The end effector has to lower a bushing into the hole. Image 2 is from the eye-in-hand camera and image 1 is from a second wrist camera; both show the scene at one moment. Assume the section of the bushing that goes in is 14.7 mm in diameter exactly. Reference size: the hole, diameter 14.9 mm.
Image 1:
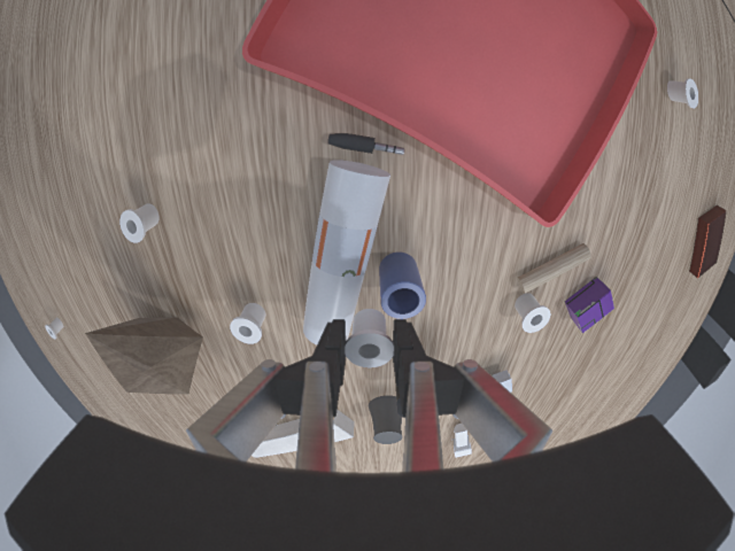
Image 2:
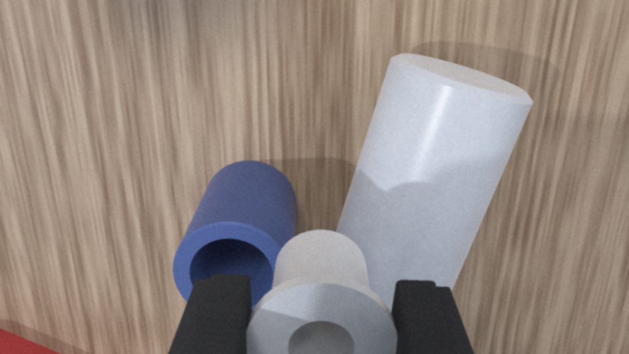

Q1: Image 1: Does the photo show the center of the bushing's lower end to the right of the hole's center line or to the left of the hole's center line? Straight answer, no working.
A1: Left
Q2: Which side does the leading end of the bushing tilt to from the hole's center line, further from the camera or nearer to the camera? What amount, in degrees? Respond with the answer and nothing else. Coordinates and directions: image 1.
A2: 0 degrees
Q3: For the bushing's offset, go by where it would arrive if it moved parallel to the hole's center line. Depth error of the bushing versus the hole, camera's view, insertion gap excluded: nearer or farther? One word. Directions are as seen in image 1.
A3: farther
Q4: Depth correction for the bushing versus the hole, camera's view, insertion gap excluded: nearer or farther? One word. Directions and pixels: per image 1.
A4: nearer
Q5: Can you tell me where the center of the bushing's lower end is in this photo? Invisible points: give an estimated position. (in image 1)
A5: (369, 321)
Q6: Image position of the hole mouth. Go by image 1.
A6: (403, 301)
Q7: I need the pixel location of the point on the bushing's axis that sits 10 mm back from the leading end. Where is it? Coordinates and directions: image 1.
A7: (369, 336)
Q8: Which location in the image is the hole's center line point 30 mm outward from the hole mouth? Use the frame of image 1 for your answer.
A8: (411, 348)
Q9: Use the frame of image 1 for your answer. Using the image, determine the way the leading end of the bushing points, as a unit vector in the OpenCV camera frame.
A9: [0.00, -0.50, 0.87]
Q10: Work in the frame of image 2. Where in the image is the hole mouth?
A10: (231, 275)
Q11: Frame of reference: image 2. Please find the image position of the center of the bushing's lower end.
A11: (320, 270)
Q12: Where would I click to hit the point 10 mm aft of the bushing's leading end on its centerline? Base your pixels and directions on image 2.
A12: (321, 307)
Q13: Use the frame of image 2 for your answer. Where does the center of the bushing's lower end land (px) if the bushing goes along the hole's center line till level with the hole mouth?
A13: (320, 248)
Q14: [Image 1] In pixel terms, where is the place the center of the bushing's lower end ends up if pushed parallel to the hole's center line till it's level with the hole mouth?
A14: (369, 312)
